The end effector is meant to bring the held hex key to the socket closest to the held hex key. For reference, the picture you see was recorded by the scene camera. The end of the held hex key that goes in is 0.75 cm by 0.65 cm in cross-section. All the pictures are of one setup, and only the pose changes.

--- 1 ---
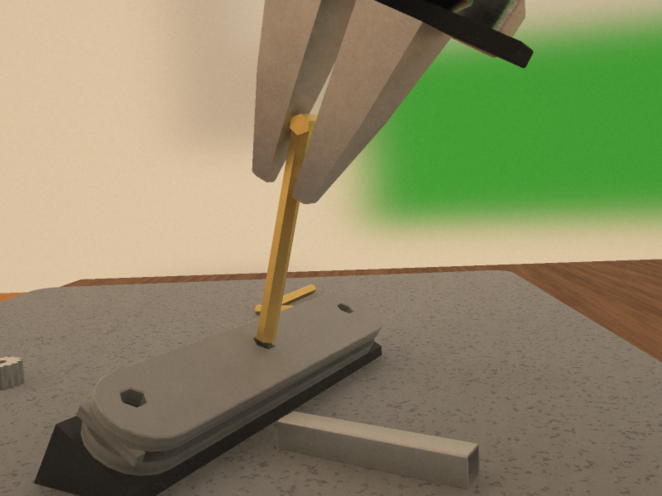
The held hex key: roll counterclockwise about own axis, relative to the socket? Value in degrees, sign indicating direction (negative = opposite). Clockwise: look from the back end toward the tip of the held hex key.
13
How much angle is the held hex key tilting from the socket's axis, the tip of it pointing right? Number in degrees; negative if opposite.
13
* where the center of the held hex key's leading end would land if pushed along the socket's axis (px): (263, 344)

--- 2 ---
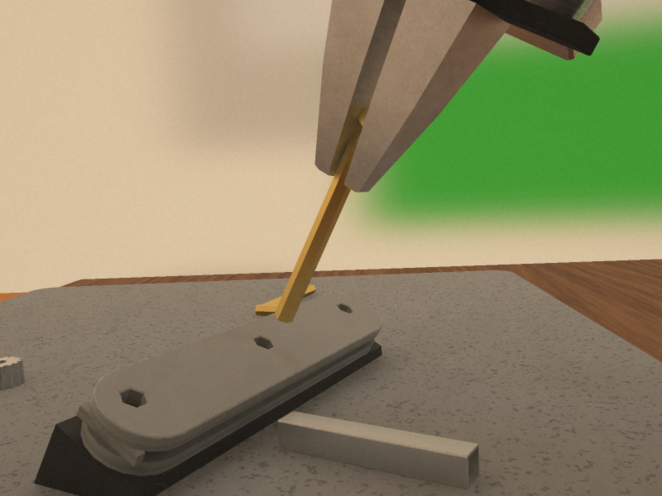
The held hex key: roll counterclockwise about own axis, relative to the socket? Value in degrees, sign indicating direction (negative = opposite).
-2
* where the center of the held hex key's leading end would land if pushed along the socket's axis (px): (272, 342)

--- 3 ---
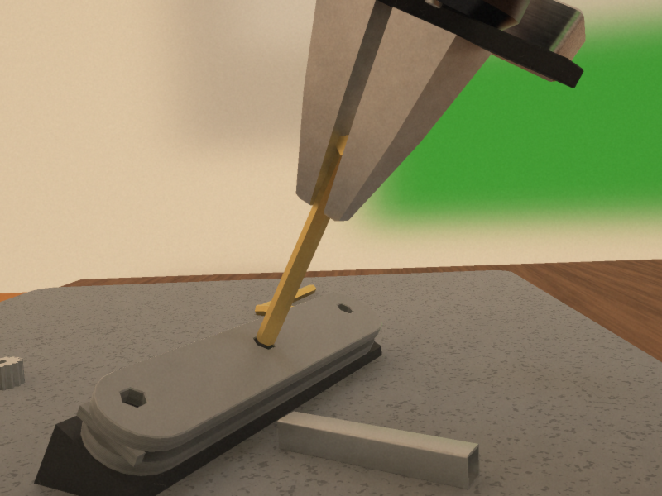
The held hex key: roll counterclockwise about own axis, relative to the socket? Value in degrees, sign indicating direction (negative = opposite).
-4
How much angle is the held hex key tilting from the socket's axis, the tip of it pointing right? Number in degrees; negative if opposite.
0
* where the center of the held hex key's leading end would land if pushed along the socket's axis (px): (264, 342)

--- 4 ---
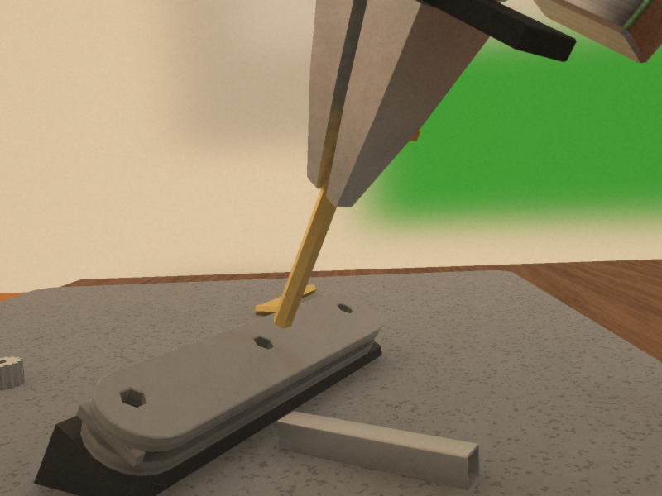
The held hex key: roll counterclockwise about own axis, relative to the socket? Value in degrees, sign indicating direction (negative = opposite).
-17
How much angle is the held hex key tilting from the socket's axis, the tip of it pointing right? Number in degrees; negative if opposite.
3
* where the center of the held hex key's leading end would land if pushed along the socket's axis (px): (273, 342)

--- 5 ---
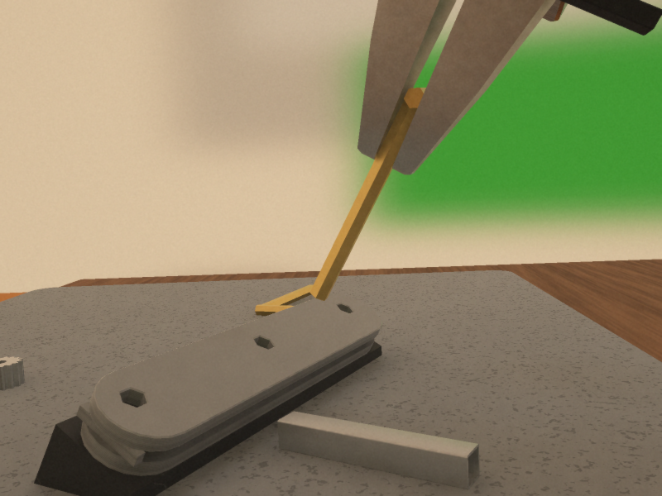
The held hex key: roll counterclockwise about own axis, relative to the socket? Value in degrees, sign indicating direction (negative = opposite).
13
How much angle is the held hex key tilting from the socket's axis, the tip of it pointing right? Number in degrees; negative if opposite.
-2
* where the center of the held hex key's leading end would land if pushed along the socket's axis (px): (295, 346)

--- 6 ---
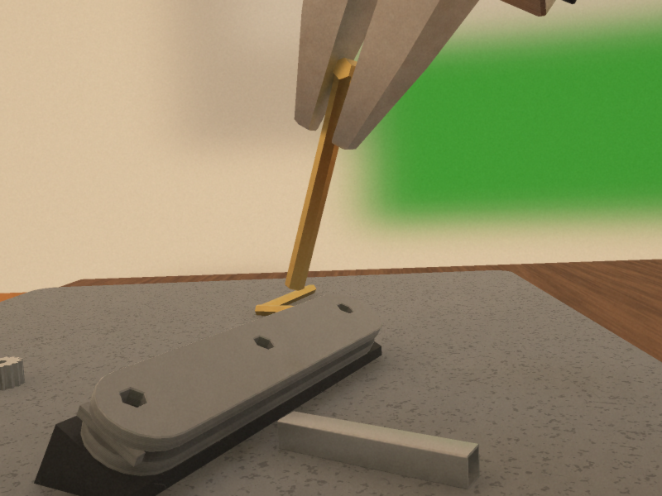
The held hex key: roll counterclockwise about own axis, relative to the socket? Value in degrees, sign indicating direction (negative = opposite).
-1
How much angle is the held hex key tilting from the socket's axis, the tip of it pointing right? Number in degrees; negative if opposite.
10
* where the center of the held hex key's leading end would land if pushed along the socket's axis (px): (271, 338)

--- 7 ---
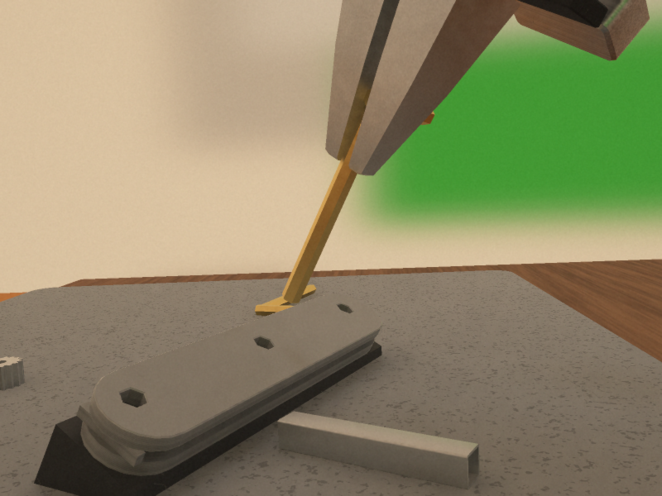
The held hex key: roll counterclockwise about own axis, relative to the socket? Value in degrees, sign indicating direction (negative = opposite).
-17
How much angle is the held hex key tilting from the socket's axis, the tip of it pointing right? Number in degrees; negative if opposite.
0
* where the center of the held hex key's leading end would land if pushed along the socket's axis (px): (273, 336)

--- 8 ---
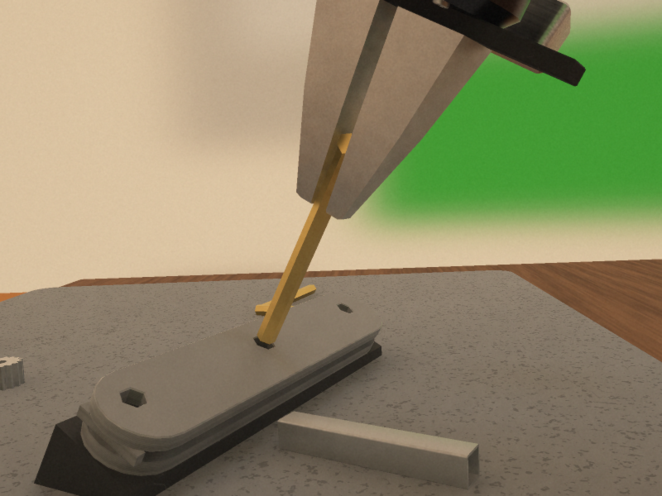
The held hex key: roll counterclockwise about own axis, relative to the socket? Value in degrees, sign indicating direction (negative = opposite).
0
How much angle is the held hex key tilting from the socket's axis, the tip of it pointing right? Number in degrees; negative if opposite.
0
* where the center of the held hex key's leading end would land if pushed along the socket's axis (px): (264, 342)
